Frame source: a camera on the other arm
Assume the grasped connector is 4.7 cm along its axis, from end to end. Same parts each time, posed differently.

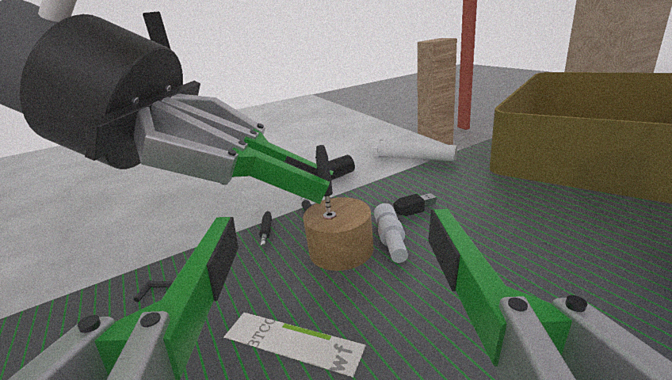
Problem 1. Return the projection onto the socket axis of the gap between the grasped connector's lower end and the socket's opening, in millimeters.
2

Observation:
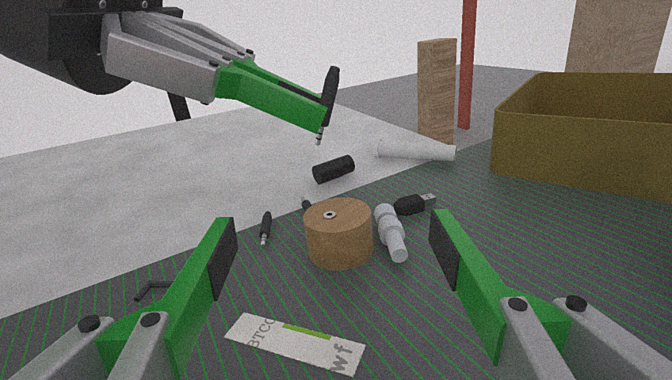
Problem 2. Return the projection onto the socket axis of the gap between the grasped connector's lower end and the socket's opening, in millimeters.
52

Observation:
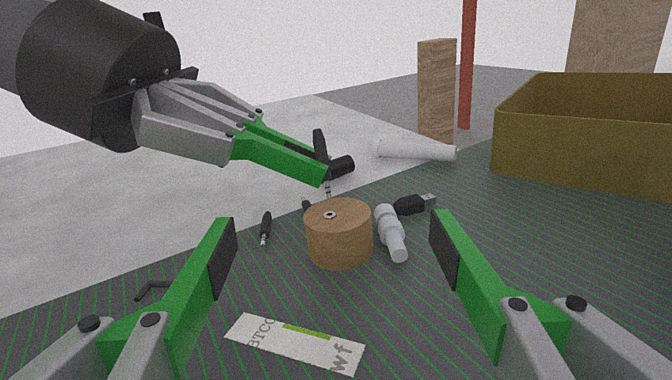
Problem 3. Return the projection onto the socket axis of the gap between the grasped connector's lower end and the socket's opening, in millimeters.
12
